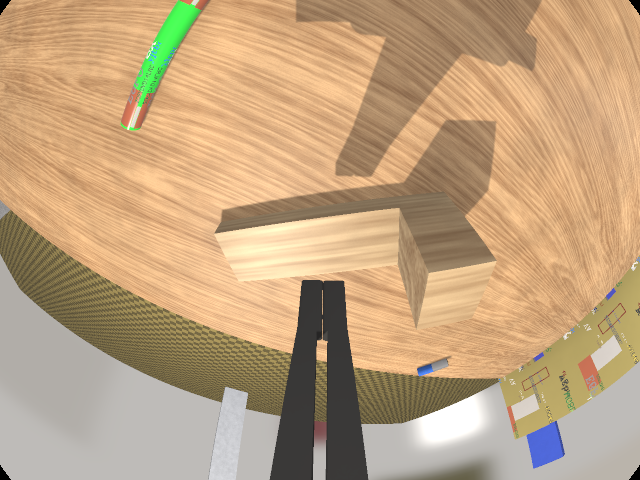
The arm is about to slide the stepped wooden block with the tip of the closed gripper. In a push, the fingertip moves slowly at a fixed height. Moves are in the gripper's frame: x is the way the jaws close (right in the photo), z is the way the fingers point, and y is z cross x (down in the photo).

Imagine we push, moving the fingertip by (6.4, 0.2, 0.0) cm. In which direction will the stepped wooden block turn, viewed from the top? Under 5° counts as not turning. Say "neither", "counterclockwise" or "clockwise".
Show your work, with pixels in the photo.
The push goes from (323, 285) to (434, 286).
In the photo, it goes mostly right.
The center of mass is at (379, 250). Projected to the push's height, it's at (389, 288).
The push's line passes through the center of mass.
Pushing right, through the center of mass, slides it with almost no turn.
Answer: neither

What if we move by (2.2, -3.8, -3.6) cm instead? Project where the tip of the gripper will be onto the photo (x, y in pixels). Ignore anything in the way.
(392, 291)

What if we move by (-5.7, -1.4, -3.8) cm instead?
(186, 323)
